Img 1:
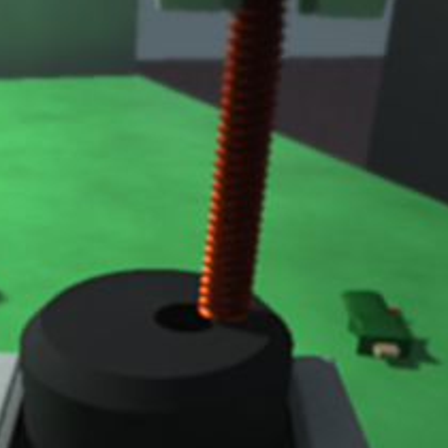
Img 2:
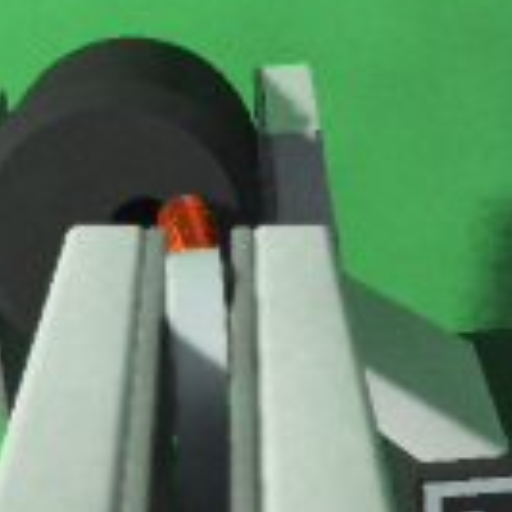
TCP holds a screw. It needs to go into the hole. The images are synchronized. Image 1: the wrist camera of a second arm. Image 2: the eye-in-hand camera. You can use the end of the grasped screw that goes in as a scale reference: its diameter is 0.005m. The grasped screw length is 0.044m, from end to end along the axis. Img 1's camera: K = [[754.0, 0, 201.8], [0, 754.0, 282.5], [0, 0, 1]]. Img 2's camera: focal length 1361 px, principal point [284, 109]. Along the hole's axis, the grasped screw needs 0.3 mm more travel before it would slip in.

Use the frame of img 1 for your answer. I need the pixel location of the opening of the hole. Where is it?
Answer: [187, 317]
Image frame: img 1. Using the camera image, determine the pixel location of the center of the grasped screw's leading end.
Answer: [224, 311]
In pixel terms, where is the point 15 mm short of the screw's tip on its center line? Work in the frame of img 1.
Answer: [242, 157]
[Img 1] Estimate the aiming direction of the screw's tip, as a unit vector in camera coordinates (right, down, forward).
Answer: [-0.09, 0.90, 0.43]
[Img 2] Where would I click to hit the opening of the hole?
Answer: [145, 232]
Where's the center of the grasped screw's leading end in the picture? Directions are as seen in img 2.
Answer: [185, 220]
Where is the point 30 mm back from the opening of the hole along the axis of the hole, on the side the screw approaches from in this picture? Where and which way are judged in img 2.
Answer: [115, 374]
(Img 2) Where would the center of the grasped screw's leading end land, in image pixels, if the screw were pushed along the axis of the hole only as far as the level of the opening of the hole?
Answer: [185, 220]
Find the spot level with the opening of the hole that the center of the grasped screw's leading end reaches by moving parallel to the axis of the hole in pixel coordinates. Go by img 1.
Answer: [224, 314]
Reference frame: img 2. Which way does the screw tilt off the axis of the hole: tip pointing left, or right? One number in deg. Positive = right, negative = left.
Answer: -3.2
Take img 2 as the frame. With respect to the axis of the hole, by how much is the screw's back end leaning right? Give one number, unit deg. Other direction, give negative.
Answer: 3.2
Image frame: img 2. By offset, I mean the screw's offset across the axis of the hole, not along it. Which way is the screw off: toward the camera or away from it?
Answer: Toward the camera, 2 mm.
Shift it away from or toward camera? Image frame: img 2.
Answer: Away
